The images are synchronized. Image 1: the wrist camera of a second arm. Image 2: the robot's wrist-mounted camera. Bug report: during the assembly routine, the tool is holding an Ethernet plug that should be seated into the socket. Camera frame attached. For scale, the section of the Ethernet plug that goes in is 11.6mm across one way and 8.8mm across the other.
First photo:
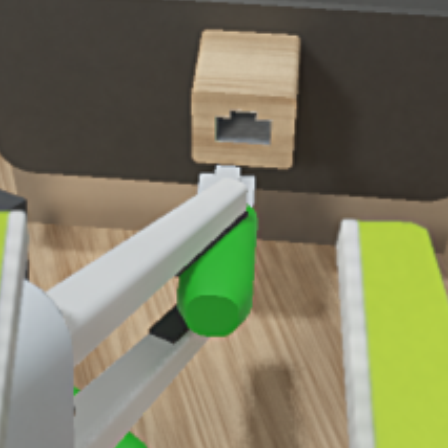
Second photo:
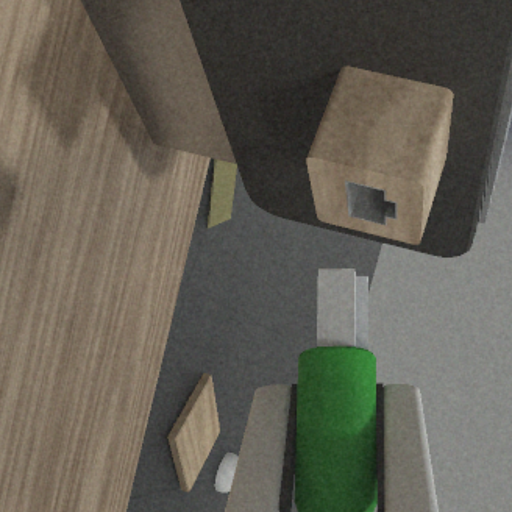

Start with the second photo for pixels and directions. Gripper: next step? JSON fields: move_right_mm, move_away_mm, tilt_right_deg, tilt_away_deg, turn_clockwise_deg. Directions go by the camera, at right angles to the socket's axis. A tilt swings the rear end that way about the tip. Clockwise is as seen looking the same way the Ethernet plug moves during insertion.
{"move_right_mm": 0.3, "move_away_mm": 1.9, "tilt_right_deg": -17, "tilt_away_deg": 2, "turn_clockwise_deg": -1}
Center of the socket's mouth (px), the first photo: [242, 130]
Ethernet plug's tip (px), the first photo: [227, 188]
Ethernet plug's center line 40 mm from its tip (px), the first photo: [214, 295]
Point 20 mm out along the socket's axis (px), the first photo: [235, 194]
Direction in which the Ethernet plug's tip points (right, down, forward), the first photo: [0.06, -0.48, 0.88]
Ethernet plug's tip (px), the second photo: [338, 280]
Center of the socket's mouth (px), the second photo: [366, 203]
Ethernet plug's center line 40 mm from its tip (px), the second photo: [336, 499]
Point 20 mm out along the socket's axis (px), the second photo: [336, 293]
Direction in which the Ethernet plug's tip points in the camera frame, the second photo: [-0.01, -0.95, 0.31]
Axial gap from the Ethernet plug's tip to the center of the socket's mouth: 18.2 mm
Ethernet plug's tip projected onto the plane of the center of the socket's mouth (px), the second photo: [366, 198]
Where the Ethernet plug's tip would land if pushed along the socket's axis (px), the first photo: [234, 129]
